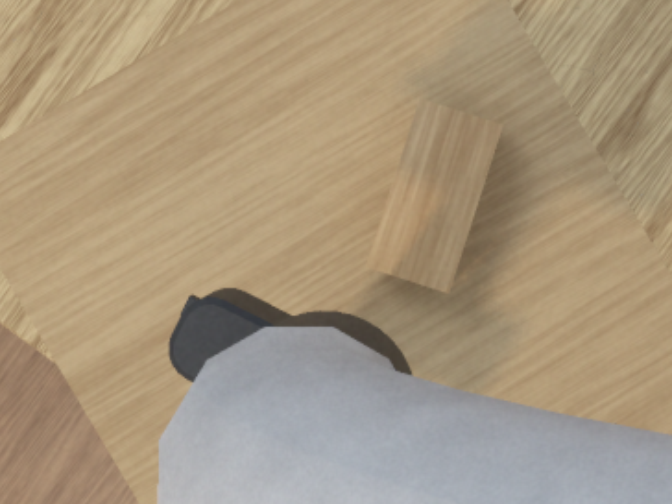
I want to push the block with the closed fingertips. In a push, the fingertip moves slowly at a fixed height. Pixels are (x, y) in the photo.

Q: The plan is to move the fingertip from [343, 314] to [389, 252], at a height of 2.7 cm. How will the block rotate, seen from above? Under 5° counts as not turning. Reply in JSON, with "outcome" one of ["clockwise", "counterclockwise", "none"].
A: {"outcome": "none"}
